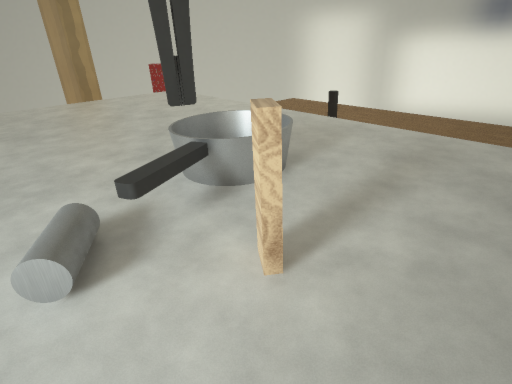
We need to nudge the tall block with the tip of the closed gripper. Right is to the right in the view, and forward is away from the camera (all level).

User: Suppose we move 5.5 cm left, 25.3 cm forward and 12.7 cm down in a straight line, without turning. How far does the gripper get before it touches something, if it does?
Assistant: About 15.7 cm
